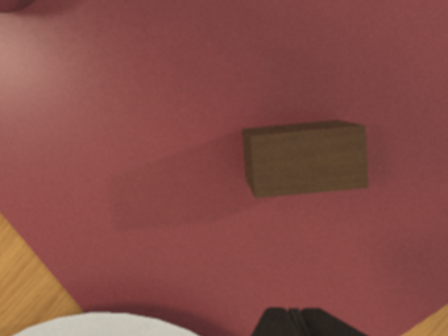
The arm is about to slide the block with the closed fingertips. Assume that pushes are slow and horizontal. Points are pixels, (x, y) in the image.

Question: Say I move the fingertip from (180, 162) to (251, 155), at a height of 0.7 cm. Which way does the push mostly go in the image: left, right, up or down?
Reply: right

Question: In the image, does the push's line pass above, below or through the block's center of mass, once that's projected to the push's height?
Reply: Through it

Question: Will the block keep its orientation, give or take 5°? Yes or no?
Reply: Yes
